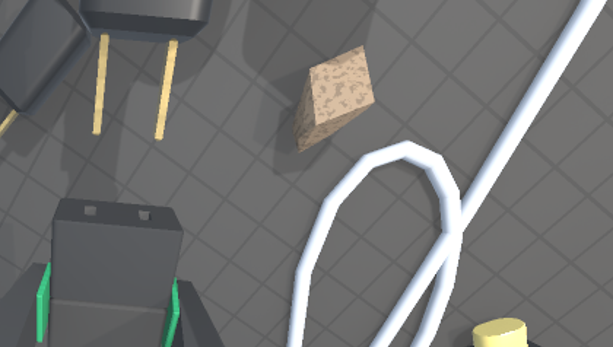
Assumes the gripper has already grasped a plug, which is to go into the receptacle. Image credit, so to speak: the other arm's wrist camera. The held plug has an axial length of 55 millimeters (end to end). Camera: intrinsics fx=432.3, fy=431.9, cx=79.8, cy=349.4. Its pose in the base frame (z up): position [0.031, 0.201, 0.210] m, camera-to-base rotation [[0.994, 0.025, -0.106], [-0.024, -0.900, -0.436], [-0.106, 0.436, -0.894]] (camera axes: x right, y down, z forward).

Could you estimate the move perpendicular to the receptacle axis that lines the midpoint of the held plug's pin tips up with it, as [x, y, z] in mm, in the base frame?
[0.0, 0.0, 0.0]

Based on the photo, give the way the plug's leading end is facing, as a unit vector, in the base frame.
[-0.11, -0.99, -0.11]

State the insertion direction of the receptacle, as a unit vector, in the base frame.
[-0.11, -0.99, -0.11]

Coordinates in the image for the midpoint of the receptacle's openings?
(117, 213)

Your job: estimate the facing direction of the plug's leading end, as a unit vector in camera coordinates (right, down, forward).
[-0.07, 0.84, 0.54]

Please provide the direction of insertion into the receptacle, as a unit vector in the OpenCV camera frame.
[-0.07, 0.84, 0.54]

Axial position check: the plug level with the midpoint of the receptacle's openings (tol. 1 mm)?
No

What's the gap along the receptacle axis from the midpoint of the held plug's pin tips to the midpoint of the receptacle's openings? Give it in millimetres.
16.0 mm

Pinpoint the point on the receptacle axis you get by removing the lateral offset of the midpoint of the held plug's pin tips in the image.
(126, 136)

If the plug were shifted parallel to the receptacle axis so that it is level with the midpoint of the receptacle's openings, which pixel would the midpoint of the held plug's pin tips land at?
(117, 213)

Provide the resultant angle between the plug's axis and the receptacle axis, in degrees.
0
